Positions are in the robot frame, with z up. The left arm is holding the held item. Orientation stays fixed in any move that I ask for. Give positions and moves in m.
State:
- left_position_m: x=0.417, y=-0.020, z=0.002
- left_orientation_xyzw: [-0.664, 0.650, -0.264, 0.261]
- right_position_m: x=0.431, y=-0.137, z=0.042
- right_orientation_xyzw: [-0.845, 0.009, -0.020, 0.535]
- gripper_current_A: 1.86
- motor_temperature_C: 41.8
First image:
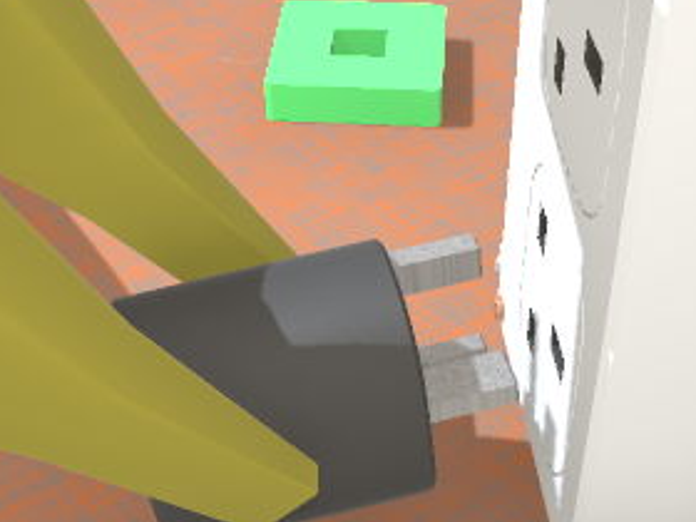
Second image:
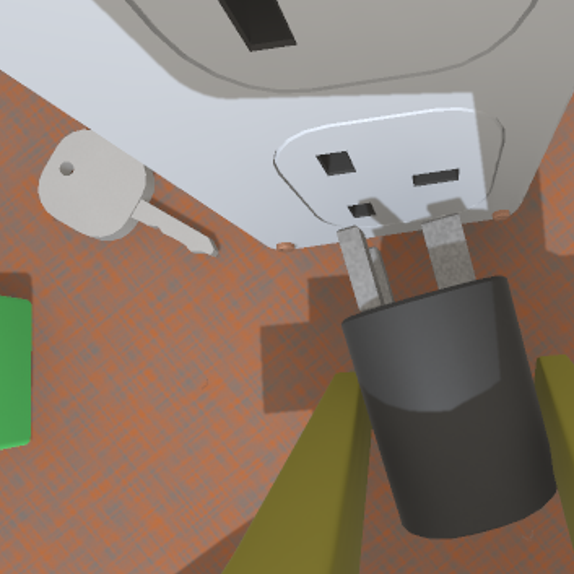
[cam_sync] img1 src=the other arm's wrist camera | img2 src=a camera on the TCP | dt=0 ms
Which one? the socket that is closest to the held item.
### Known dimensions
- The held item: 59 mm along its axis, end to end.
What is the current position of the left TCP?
x=0.417, y=-0.020, z=0.002
